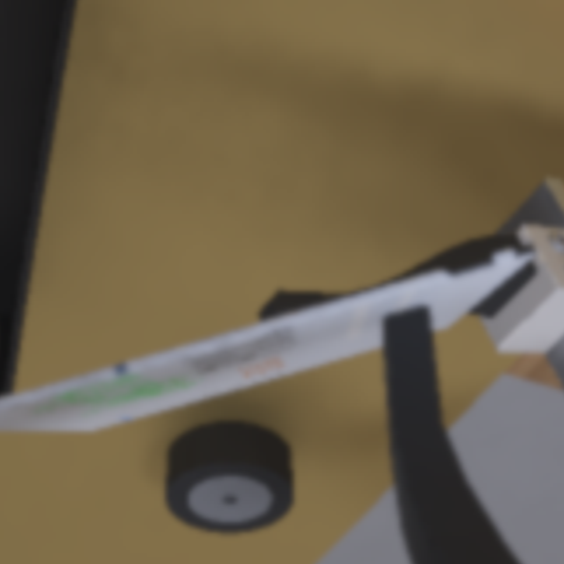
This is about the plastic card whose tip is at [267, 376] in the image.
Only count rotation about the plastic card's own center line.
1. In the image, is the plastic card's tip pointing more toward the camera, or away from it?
away
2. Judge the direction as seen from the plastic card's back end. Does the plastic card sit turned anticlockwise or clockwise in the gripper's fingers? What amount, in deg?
anticlockwise, 16°
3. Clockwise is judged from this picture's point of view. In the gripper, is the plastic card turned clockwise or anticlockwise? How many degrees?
anticlockwise, 16°
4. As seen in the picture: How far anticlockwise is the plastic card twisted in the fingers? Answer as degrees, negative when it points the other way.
16
